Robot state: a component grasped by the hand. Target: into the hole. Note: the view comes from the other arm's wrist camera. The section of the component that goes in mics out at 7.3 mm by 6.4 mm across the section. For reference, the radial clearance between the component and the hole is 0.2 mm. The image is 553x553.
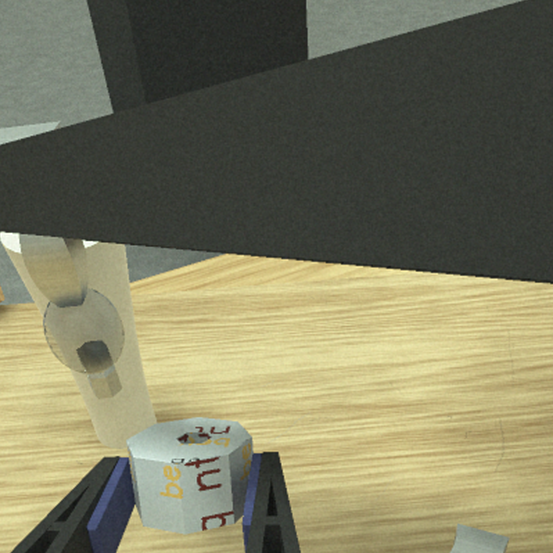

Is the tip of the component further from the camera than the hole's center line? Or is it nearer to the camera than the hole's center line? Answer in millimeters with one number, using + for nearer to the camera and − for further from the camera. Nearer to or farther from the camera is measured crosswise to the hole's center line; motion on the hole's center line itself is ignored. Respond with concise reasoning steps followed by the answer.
Leading end at [107, 390], hole at [194, 437]
Gap along the axis ≈ 4.8 mm
Pushed straight in, it lands at [110, 409]
Its miss has a component of 37.9 px further from the camera
Scale that way ≈ 1.41 px/mm
Offset = 37.9 / 1.41 = 26.9 mm
=> -26.9
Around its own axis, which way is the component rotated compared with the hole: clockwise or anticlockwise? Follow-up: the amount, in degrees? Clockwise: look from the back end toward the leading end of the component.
Anticlockwise, 1°
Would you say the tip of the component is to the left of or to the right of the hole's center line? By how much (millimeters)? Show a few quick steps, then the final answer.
Leading end at [107, 390], hole at [194, 437]
Gap along the axis ≈ 4.8 mm
Pushed straight in, it lands at [110, 409]
Its miss has a component of 78.8 px to the left
Scale that way ≈ 4.48 px/mm
Offset = 78.8 / 4.48 = 17.6 mm
=> Left, 17.6 mm
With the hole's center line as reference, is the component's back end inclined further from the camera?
No
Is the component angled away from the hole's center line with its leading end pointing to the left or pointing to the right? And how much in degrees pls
Right, 9°
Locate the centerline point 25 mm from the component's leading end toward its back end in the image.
[72, 299]
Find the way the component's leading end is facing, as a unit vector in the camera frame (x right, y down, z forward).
[0.10, 0.74, 0.67]
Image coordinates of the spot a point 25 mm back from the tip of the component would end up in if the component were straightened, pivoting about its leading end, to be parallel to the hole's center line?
[92, 285]
